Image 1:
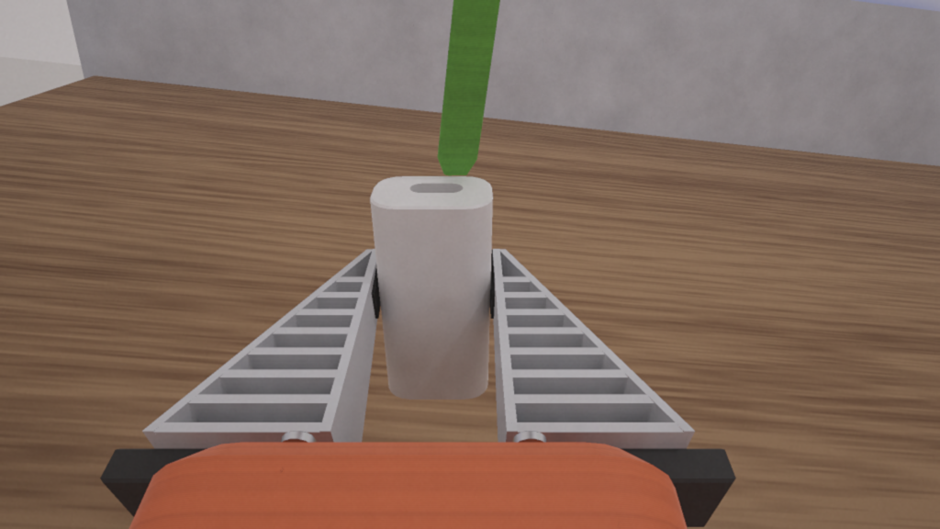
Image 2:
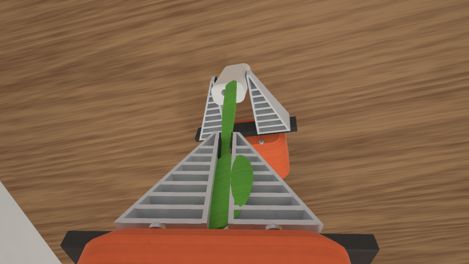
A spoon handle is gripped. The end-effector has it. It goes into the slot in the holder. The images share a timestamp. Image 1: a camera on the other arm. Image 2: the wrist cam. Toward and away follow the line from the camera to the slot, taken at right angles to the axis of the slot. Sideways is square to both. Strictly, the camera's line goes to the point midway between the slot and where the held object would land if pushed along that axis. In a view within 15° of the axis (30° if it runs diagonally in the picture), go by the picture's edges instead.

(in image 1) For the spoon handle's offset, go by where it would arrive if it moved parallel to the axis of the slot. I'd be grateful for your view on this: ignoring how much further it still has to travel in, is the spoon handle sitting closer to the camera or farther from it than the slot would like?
farther
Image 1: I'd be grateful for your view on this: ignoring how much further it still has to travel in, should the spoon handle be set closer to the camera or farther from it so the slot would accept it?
closer
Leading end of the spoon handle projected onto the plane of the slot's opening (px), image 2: [231, 82]
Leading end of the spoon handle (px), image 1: [455, 173]
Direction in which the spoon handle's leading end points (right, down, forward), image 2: [0.02, -0.51, 0.86]
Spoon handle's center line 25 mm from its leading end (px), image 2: [230, 95]
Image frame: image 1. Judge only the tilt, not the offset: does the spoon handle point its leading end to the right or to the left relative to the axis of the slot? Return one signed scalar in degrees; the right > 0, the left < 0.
-7.1
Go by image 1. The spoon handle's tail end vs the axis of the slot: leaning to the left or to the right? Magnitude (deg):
7.1° right
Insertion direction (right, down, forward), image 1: [0.00, 0.86, 0.51]
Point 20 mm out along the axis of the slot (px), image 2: [223, 102]
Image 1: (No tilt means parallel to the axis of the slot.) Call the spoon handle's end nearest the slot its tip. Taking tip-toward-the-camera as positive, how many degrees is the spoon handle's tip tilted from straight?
-2.7 degrees
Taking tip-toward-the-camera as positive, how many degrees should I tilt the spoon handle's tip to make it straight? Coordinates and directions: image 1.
2.7 degrees
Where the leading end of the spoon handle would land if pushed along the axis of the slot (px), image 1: [455, 175]
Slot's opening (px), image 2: [228, 92]
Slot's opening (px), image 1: [436, 188]
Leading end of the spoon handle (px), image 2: [231, 82]
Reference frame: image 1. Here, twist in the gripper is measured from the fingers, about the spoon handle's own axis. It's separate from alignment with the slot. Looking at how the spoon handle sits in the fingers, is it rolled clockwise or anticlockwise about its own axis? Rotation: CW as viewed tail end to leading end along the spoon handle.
Anticlockwise
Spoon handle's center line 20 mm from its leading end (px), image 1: [466, 88]
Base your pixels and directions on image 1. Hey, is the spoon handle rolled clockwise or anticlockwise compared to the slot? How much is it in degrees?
17.5° anticlockwise
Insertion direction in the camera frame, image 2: [0.16, -0.49, 0.86]
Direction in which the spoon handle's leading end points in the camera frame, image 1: [-0.13, 0.83, 0.54]
